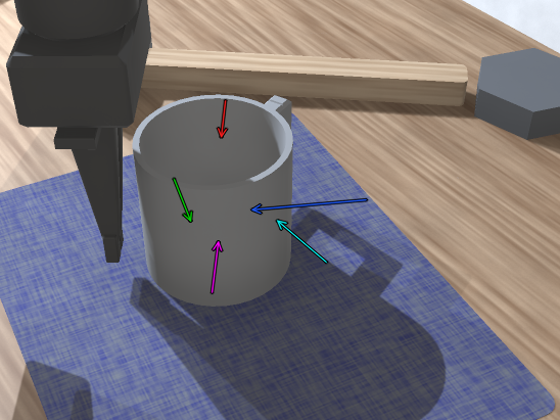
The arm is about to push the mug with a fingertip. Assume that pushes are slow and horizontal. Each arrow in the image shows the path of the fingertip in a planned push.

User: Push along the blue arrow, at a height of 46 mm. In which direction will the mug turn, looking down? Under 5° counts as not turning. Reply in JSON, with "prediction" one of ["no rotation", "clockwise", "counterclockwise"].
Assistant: {"prediction": "clockwise"}
